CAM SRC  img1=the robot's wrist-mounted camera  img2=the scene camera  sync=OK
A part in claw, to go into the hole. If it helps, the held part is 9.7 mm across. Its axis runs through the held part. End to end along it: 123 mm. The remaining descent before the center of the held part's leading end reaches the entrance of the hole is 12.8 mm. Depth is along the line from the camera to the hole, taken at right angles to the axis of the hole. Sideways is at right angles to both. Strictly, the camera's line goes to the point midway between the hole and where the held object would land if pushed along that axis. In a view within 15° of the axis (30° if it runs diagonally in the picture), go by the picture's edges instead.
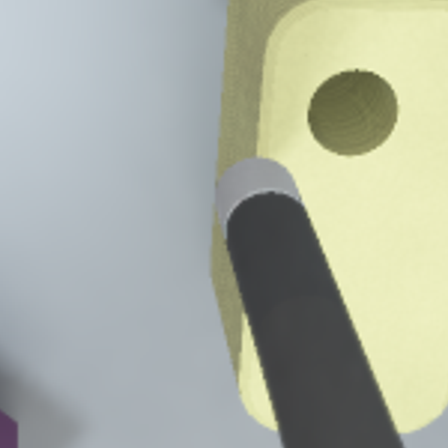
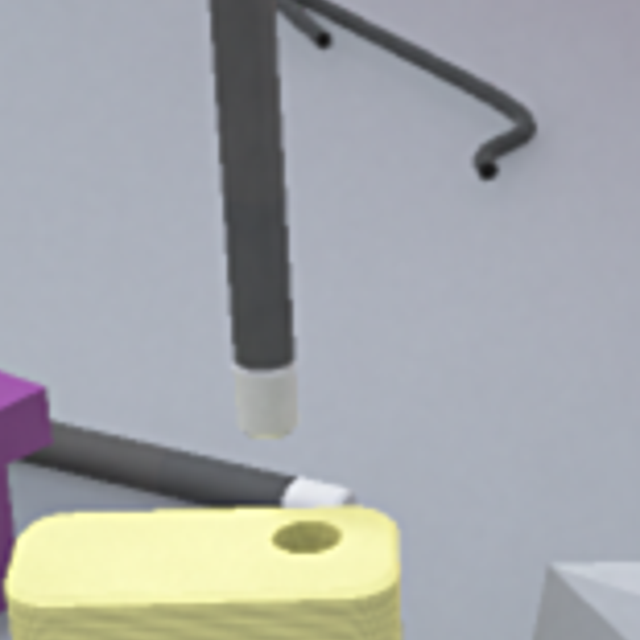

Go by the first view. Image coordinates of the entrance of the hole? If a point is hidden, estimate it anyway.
(352, 113)

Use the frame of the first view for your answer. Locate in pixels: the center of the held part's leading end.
(254, 193)

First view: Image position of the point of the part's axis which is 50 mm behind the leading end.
(322, 388)

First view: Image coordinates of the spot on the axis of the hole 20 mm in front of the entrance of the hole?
(384, 168)

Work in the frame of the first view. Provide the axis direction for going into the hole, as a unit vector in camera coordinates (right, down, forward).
[-0.01, -0.42, 0.91]

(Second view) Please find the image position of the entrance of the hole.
(307, 537)

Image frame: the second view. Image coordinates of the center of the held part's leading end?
(268, 429)

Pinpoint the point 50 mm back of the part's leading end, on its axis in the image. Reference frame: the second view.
(250, 129)

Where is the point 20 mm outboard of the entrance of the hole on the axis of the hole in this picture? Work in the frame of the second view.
(300, 423)

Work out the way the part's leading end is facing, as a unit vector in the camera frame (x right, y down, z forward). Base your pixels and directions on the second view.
[0.00, 0.88, 0.48]

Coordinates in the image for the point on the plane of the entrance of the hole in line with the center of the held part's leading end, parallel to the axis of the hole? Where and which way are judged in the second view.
(272, 499)

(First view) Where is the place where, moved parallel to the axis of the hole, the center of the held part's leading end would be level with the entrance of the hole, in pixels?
(242, 156)

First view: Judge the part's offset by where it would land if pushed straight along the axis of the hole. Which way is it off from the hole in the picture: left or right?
Left

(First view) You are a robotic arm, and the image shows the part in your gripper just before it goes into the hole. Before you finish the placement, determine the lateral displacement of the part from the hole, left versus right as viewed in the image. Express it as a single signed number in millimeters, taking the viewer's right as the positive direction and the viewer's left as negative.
-14.5 mm

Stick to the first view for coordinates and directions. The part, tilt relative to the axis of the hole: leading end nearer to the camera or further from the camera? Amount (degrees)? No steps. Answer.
0.0 degrees

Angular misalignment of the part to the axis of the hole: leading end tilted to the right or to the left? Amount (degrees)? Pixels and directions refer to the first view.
0.0 degrees

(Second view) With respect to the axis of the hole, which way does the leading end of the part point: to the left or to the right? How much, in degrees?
0.0 degrees
